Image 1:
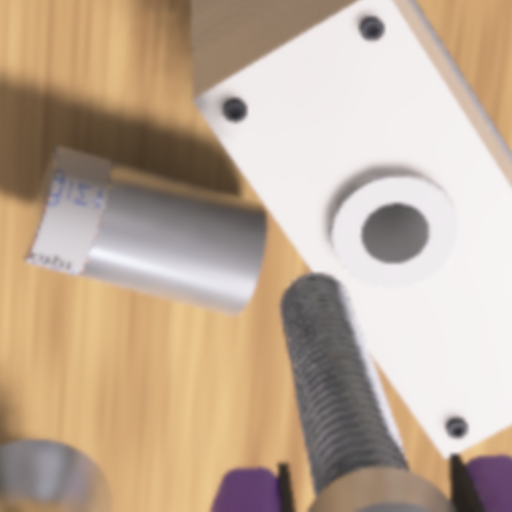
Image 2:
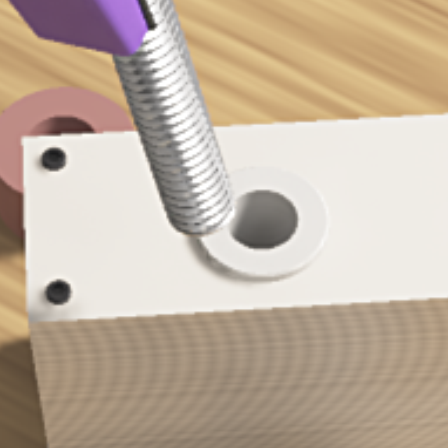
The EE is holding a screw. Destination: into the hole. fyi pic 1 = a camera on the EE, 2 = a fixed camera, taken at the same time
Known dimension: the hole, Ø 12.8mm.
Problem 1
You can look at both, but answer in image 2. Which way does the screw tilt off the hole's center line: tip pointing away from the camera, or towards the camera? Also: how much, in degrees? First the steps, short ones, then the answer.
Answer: Tip at (202, 211)
30 mm back along its center line: (162, 90)
If it were straight, that would be at (195, 104)
The difference has a component of 17.3 px away from the camera
At about 5.12 px/mm, that's 17.3 / 5.12 = 3.4 mm
Its tail end leans asin(3.4 / 30) = 7° that way, so its tip points towards the camera
Final answer: Towards, 7°
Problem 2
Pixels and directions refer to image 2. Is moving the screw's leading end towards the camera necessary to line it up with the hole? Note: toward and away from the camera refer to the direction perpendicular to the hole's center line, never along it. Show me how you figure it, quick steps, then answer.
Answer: Image 2: tip at (202, 211), hole at (262, 219)
Image 1: tip at (315, 305), hole at (395, 233)
Let g be the gap along the axis, d the offset away from image 2's camera, and s the offset to the right in image 2
s ≈ -10.2 mm
In image 2 it looks 1.6 mm out along the axis: 0.56 g + 0.83 d + 0.01 s = 1.6
In image 1 it looks 7.3 mm out along the axis: 0.54 g - 0.21 d + 0.81 s = 7.3
Solving: g = 23.5 mm, d = -13.8 mm
Final answer: No
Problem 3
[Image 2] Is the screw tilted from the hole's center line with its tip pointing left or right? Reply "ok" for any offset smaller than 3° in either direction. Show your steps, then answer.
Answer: Tip at (202, 211)
30 mm back along its center line: (162, 90)
If it were straight, that would be at (195, 104)
The difference has a component of 32.6 px left
At about 6.35 px/mm, that's 32.6 / 6.35 = 5.1 mm
Its tail end leans asin(5.1 / 30) = 10° that way, so its tip points right
Final answer: Right
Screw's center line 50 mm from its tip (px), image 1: (360, 475)
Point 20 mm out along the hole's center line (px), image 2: (260, 153)
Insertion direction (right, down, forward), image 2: [-0.04, 0.50, 0.87]
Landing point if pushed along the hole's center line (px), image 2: (206, 287)
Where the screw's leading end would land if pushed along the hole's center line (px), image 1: (302, 227)
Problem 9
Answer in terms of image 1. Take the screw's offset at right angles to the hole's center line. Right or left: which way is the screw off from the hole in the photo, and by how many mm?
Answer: Left, 16.2 mm
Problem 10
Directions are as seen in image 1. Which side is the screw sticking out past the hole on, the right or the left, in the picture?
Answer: left
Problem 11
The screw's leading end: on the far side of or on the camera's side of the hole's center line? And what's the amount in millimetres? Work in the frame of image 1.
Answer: Camera's side, 5.5 mm
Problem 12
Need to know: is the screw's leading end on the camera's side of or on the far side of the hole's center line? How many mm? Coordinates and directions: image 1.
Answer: Camera's side, 5.5 mm
